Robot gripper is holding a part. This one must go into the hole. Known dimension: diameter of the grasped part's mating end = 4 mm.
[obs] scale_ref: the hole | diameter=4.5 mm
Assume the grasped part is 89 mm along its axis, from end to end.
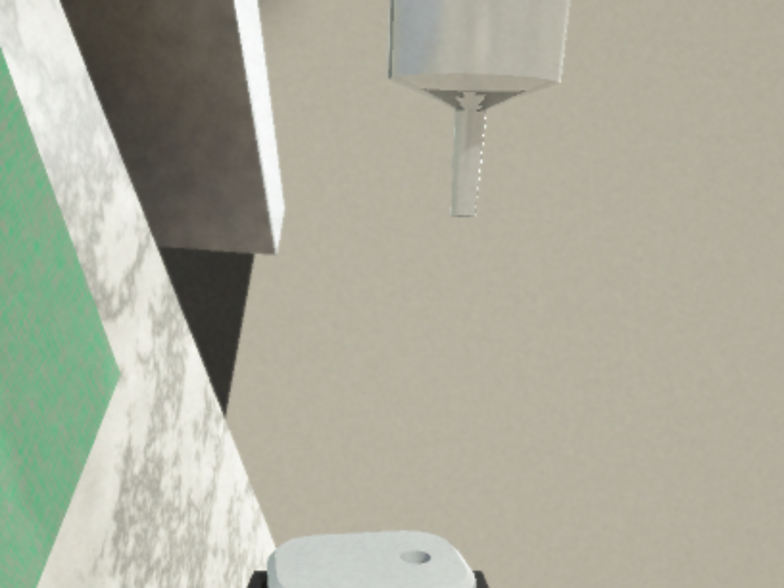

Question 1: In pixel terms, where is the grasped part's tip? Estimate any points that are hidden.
[462, 216]
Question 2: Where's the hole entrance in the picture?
[415, 557]
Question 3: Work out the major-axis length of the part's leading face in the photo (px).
24
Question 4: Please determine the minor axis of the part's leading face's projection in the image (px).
2
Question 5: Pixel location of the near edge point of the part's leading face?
[463, 217]
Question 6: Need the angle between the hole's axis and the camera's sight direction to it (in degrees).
66
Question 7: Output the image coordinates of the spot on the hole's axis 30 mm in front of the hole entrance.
[423, 346]
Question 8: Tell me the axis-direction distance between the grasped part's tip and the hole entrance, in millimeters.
46.9
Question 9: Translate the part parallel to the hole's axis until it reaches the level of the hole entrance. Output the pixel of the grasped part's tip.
[447, 542]
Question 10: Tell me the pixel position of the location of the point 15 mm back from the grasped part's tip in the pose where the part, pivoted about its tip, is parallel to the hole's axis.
[468, 93]
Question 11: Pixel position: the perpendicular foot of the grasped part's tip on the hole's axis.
[428, 212]
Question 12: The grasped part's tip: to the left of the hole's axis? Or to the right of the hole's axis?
Right
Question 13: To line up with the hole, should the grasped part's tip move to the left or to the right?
Left
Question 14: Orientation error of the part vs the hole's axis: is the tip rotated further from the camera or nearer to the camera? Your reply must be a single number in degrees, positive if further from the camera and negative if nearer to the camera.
8
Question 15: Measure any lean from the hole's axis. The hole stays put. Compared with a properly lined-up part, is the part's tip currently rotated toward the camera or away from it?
The tip is rotated 8° away from the camera.
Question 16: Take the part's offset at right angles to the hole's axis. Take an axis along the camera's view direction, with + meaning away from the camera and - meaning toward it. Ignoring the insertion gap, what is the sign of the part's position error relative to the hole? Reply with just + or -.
+
